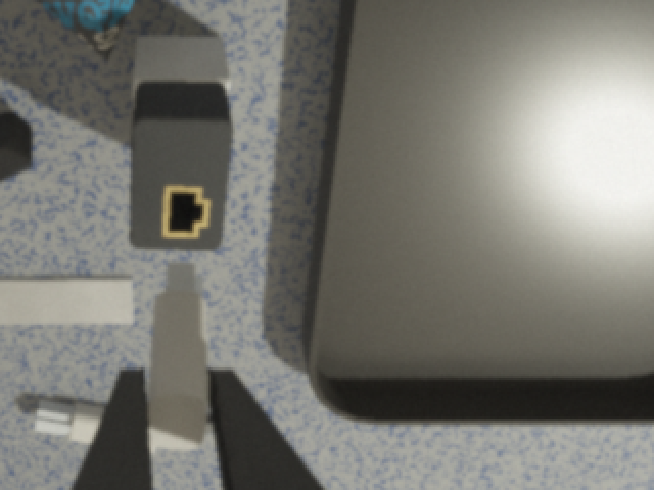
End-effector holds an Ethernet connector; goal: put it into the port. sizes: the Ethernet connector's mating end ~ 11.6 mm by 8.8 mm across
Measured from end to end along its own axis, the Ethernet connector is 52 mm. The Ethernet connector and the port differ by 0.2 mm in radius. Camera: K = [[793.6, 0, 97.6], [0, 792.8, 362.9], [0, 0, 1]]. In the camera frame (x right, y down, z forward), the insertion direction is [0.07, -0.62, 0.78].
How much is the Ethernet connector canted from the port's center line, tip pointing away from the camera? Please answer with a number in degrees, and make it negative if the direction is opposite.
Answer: 0

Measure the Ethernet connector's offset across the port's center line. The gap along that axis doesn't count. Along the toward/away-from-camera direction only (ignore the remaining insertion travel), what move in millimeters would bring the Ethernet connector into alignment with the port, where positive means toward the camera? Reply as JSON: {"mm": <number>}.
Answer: {"mm": 9.2}

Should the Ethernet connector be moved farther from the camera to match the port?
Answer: No

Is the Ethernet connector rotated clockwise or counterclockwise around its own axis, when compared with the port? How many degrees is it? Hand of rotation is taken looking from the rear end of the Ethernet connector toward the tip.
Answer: 0°

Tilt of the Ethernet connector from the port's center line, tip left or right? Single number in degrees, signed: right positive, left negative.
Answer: +1

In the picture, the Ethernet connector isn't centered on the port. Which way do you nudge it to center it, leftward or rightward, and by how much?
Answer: Rightward, 1.0 mm

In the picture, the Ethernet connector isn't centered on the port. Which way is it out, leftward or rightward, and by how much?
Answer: Leftward, 1.0 mm

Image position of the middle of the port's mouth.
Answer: (182, 212)

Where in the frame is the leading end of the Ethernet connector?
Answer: (179, 282)

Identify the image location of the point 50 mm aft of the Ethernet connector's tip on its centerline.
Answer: (176, 416)

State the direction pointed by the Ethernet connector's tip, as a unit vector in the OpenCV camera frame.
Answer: [0.09, -0.61, 0.78]

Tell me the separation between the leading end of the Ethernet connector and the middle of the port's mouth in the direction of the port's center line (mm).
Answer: 19.3 mm

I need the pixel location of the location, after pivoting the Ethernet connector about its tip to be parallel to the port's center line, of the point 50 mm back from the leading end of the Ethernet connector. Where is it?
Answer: (182, 417)

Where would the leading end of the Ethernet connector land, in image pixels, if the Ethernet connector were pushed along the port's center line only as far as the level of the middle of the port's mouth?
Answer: (178, 243)
